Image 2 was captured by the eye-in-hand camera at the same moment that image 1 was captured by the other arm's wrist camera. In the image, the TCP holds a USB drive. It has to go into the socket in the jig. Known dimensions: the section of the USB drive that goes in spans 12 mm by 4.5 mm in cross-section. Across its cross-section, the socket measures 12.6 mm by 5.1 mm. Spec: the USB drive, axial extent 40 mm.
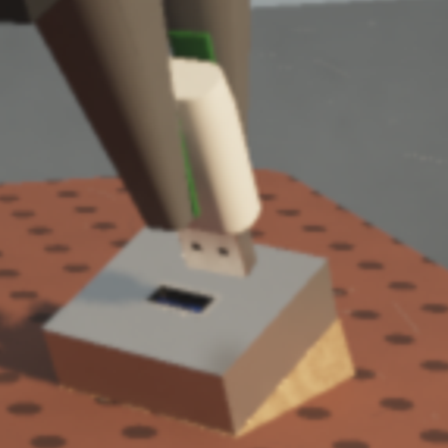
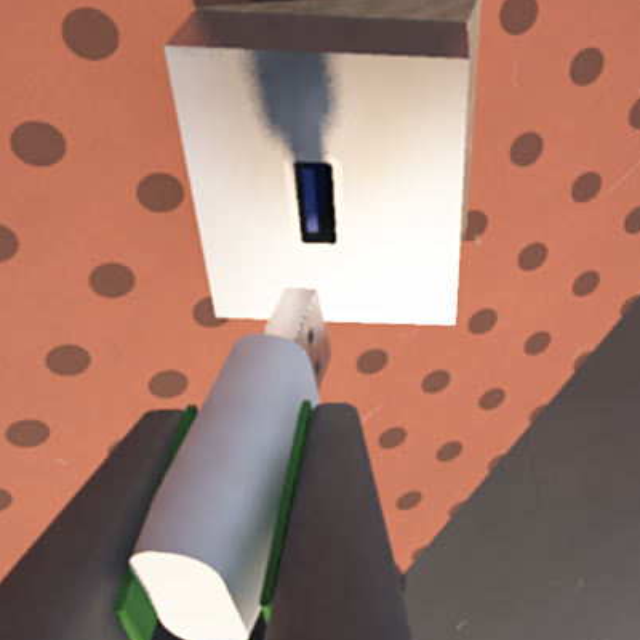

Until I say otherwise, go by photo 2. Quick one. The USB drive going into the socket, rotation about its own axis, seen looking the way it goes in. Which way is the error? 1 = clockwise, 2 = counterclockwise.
2
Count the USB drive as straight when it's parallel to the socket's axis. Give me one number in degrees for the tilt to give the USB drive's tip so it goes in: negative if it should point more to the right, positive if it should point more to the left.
+7.1°
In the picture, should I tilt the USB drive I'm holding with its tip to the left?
Yes
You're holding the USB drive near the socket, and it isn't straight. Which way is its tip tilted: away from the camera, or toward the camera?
toward
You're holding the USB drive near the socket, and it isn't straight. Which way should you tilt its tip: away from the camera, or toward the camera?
away
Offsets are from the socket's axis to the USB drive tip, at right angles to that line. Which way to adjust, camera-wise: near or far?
Near.
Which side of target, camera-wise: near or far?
Far.
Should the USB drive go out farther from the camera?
No
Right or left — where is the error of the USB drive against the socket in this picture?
Right
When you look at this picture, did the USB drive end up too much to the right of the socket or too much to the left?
right
